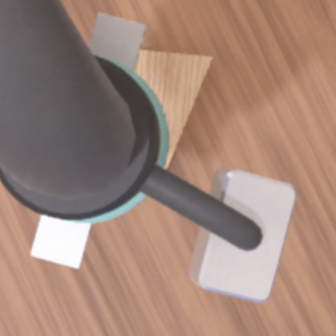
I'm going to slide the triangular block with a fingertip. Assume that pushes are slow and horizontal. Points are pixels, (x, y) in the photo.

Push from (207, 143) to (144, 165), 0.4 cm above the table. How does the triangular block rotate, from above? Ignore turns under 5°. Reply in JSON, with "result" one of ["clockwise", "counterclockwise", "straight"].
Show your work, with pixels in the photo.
In the photo, it goes mostly left.
The center of mass is at (167, 99).
The push's line passes below the center of mass.
Pushing left, below the center of mass, turns it clockwise.
Answer: {"result": "clockwise"}
